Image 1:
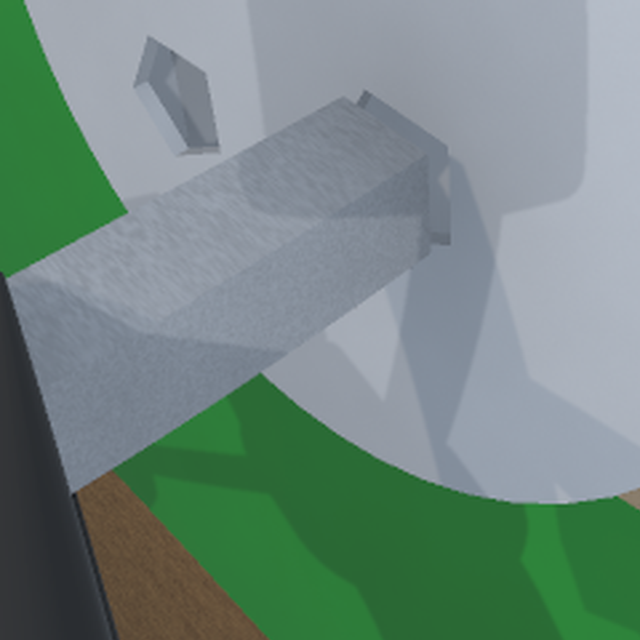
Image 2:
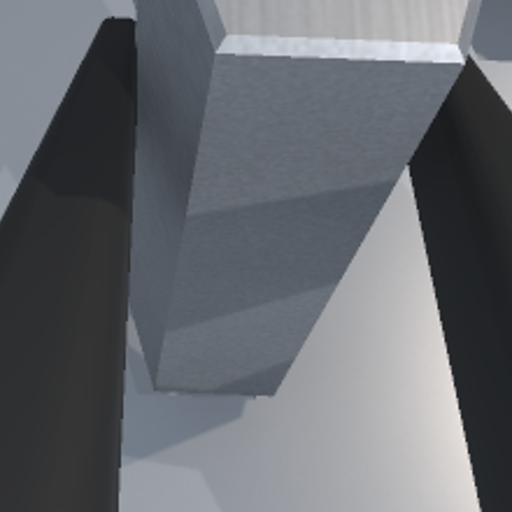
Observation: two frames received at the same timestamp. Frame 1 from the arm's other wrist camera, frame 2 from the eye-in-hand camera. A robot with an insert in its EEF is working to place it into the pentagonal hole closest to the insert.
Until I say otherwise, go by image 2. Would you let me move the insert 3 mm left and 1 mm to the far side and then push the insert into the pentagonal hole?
Yes. It's already straight, so go ahead.
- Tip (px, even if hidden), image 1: (375, 180)
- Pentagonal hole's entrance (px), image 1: (392, 175)
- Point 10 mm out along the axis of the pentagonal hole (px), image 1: (361, 195)
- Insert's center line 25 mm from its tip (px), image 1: (290, 233)
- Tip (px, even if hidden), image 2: (213, 313)
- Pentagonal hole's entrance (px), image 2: (197, 315)
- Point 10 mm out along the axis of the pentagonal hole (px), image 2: (200, 300)
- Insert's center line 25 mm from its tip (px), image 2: (225, 272)
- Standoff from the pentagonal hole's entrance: 7 mm
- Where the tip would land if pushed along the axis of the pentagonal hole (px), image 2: (210, 324)
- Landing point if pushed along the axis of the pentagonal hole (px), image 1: (397, 166)
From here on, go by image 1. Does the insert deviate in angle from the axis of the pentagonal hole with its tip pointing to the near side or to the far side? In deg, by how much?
0°
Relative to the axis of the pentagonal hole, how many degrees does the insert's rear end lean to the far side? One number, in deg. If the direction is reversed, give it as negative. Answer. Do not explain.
0
